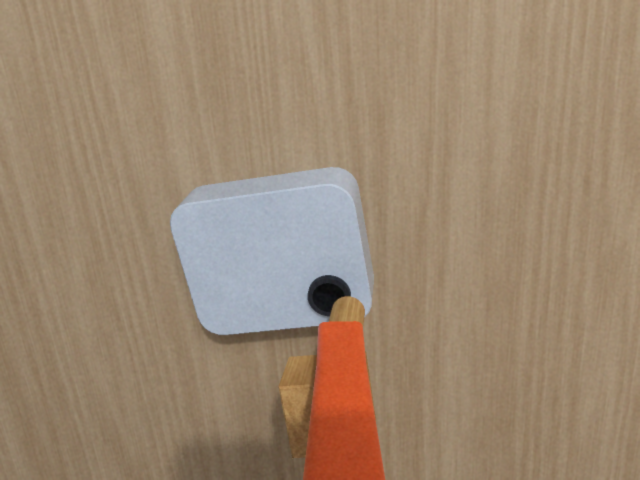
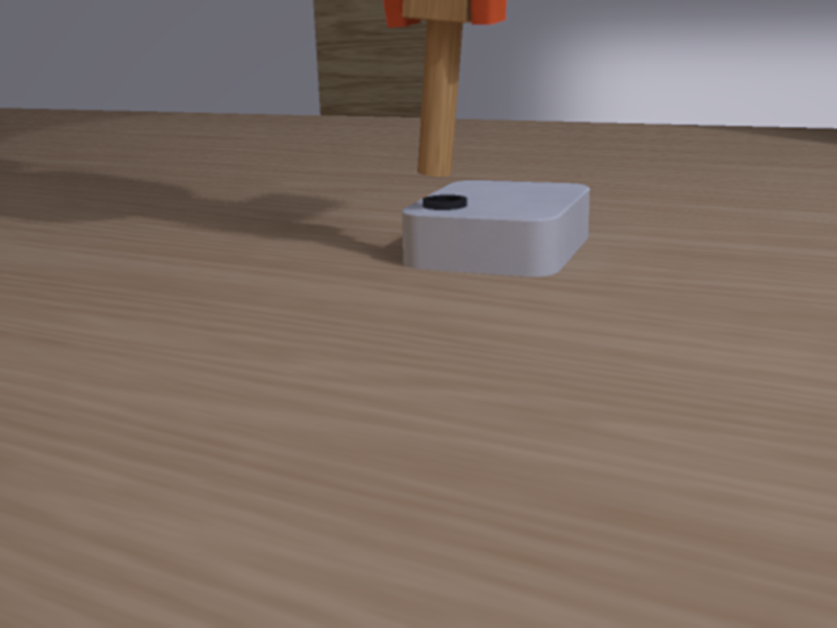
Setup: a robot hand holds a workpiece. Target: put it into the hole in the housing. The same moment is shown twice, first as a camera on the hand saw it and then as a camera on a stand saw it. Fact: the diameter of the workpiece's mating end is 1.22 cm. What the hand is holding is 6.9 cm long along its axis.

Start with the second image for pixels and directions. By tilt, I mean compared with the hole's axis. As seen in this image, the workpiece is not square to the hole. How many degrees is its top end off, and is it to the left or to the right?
6 degrees, to the right
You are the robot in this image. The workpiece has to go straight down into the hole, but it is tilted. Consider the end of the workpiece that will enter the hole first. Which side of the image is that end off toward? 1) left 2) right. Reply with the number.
1
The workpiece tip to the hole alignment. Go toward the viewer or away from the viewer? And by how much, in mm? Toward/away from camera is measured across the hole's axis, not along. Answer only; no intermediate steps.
7.7 mm away
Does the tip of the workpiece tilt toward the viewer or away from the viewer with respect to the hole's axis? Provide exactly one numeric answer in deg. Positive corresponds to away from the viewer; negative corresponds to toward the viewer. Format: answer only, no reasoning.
3
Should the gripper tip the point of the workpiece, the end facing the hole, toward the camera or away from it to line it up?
Toward the camera
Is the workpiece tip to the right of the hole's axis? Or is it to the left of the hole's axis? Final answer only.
Left
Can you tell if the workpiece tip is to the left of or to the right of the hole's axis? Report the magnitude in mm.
3.6 mm left
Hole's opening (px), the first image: (328, 297)
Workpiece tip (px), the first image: (348, 311)
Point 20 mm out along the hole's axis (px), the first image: (322, 325)
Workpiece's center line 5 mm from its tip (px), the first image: (347, 317)
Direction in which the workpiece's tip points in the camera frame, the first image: [0.12, -0.31, 0.94]
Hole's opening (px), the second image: (444, 198)
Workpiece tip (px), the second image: (434, 172)
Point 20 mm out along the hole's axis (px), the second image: (443, 143)
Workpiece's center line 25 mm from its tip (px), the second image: (439, 101)
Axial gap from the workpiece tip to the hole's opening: 10.8 mm
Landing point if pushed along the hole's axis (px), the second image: (435, 202)
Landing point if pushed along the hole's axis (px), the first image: (350, 297)
